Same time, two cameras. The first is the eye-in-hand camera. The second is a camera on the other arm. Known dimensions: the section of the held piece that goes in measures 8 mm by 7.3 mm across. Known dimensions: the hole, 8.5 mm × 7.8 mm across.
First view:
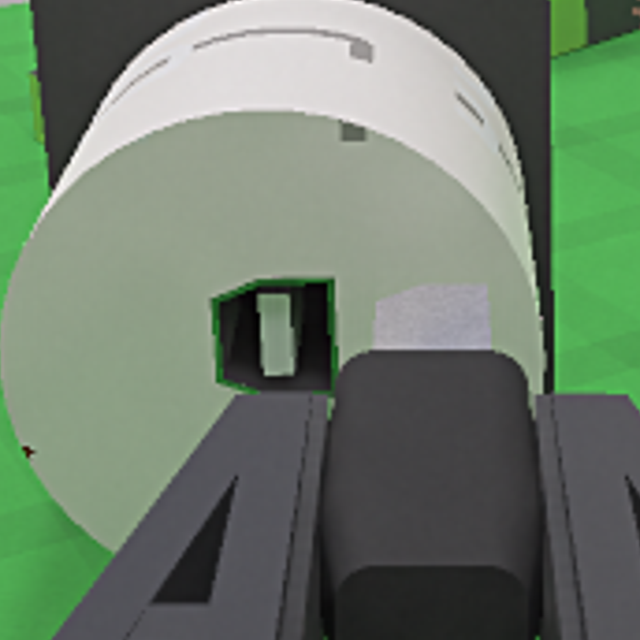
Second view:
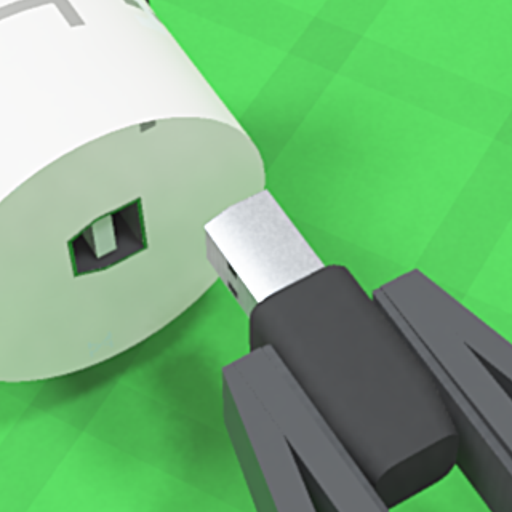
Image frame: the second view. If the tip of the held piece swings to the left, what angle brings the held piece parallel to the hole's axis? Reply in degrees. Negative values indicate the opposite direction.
0

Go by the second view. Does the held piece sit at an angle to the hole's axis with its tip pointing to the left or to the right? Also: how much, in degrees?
0°

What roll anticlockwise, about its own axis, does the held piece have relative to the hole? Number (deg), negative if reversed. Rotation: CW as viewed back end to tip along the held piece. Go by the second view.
-2
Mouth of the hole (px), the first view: [275, 339]
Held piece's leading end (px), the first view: [431, 338]
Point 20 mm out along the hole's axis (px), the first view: [248, 484]
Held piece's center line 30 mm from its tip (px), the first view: [431, 598]
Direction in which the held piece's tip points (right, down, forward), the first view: [0.00, -0.31, 0.95]
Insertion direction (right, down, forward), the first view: [0.00, -0.31, 0.95]
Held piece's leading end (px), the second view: [235, 225]
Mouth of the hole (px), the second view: [107, 240]
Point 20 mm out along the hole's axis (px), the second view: [202, 380]
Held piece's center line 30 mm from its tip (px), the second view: [394, 443]
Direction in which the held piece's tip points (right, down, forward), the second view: [-0.54, -0.67, 0.51]
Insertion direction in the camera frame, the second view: [-0.54, -0.67, 0.51]
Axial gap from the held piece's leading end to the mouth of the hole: 7.7 mm
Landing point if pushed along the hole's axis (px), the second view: [198, 175]
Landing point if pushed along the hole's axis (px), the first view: [431, 291]
